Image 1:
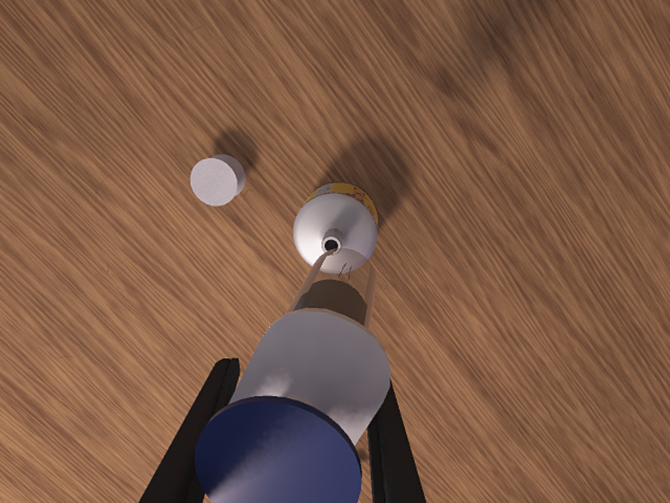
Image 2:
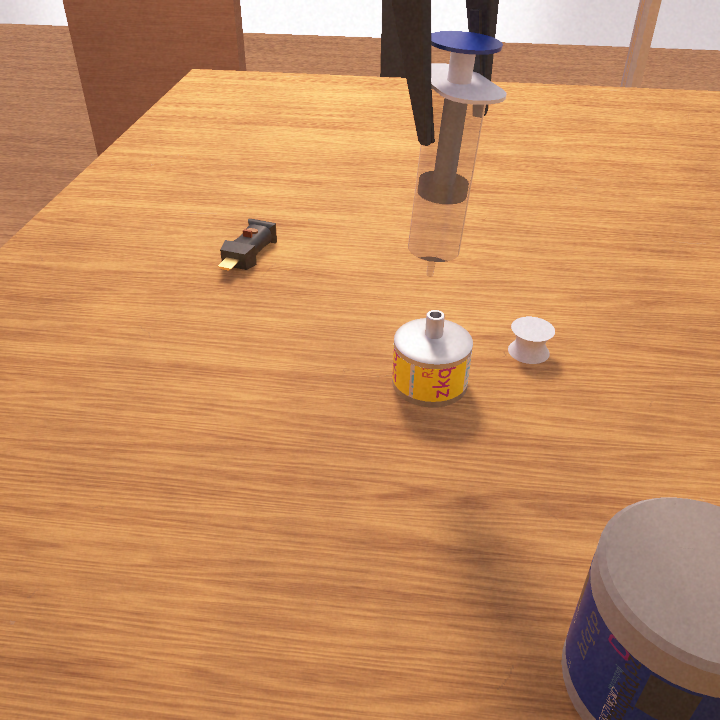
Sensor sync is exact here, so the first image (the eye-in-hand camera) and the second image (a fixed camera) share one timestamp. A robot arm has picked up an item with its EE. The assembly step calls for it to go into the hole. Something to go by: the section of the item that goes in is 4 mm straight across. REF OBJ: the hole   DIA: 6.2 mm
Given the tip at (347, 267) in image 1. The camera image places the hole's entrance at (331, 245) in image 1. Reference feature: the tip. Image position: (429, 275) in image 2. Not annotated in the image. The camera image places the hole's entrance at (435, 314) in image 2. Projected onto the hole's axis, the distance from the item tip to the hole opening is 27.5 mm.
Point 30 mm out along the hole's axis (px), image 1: (323, 272)
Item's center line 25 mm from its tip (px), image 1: (338, 292)
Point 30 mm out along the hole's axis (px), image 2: (440, 262)
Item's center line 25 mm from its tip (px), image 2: (437, 226)
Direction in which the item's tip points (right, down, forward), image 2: [-0.07, 0.79, 0.61]
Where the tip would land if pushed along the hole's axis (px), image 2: (425, 323)
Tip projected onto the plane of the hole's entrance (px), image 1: (351, 243)

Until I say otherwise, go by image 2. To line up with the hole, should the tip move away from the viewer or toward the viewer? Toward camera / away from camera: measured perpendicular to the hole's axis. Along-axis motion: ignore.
Away

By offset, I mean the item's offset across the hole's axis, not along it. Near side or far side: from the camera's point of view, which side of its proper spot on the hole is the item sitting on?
Near side

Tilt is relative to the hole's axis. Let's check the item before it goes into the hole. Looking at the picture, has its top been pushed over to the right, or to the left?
Right

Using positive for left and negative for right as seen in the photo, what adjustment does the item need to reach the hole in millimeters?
-4.5 mm

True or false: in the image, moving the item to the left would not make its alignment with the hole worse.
False
